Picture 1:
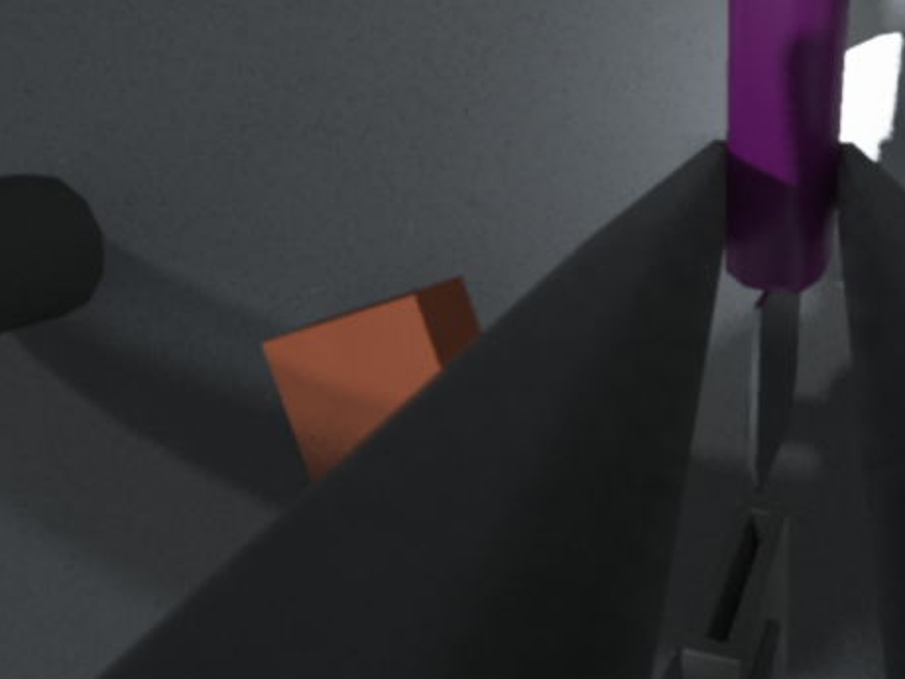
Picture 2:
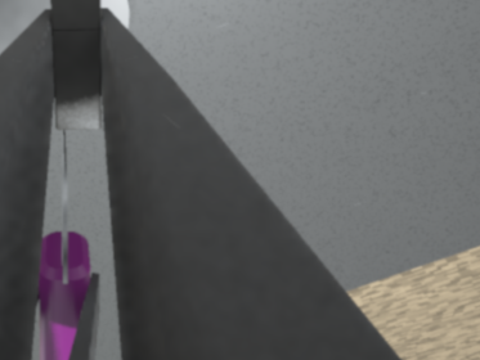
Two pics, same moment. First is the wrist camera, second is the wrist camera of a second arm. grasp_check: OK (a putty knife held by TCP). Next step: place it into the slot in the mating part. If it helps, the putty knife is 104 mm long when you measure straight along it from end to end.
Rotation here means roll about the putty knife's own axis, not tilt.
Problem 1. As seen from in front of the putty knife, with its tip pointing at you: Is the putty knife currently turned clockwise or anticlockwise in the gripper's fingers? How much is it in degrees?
anticlockwise, 14°

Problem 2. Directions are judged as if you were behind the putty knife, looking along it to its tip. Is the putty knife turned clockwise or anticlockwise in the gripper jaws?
clockwise

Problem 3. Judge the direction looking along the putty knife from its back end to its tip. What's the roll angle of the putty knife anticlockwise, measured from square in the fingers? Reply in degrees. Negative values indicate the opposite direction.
-14

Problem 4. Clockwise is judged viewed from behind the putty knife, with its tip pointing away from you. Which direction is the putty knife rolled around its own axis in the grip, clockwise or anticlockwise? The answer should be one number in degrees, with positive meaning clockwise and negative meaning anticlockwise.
14
